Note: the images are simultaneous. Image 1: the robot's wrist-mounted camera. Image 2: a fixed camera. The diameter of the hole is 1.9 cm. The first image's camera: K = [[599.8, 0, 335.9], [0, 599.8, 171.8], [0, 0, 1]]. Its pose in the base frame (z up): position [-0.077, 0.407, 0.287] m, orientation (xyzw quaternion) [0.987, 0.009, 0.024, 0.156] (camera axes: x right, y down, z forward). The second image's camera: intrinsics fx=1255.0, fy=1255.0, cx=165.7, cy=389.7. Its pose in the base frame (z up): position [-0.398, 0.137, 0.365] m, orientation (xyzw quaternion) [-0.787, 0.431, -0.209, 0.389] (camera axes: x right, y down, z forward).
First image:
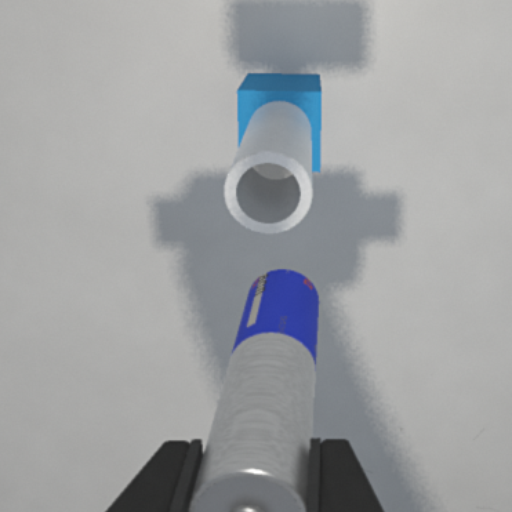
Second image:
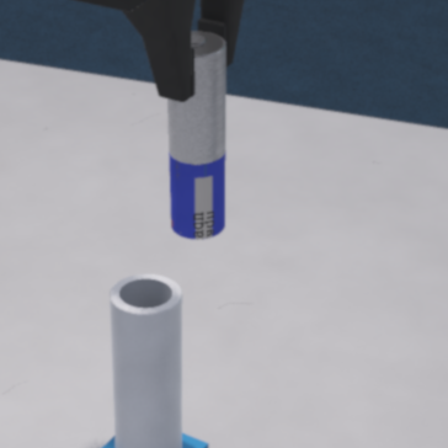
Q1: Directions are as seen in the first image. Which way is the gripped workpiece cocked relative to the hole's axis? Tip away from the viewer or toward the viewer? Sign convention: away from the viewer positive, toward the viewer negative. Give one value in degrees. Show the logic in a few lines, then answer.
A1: If it were straight, the gripped workpiece would be seen about 30° from end-on
It's seen about 30° from end-on
Its tail end leans 30 - 30 = 0°
=> 0
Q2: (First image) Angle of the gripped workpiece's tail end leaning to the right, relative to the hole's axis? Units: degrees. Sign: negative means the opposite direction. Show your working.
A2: Tip at (283, 300)
50 mm back along its center line: (259, 446)
If it were straight, that would be at (272, 445)
The difference has a component of 12.4 px to the left
At about 5.69 px/mm, that's 12.4 / 5.69 = 2.2 mm
Its tail end leans asin(2.2 / 50) = 3° that way, so its tip points to the right
=> -3
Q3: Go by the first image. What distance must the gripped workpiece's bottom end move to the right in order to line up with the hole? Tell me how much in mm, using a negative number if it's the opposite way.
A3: -7.6
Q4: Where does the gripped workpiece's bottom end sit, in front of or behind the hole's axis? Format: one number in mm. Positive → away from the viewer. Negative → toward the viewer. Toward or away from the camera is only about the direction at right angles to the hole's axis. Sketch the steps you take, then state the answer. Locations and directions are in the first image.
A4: The first image: tip at (283, 300), hole at (268, 193)
The second image: tip at (198, 225), hole at (145, 293)
Let g be the gap along the axis, d the offset away from the first image's camera, and s the offset to the right in the first image
s ≈ 7.6 mm
In the first image it looks 26.2 mm out along the axis: 0.35 g + 0.94 d - 0.06 s = 26.2
In the second image it looks 22.4 mm out along the axis: 0.84 g - 0.36 d + 0.41 s = 22.4
Solving: g = 30.3 mm, d = 17.1 mm
=> 17.1
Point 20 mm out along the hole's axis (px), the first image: (263, 219)
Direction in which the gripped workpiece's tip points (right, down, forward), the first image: [0.00, -0.31, 0.95]
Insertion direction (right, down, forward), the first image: [-0.04, -0.31, 0.95]
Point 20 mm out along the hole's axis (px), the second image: (144, 244)
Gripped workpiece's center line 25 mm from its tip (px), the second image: (197, 159)
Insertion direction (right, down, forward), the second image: [0.01, 0.79, 0.61]
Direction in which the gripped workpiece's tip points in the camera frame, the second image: [0.03, 0.77, 0.64]
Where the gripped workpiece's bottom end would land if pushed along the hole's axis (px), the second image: (197, 300)
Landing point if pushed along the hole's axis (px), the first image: (287, 249)
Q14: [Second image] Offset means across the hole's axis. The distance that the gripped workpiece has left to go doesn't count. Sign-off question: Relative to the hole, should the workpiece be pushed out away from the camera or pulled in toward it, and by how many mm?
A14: Out away from the camera, 5.0 mm
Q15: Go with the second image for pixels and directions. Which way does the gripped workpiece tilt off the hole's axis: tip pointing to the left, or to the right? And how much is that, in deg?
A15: 1° right
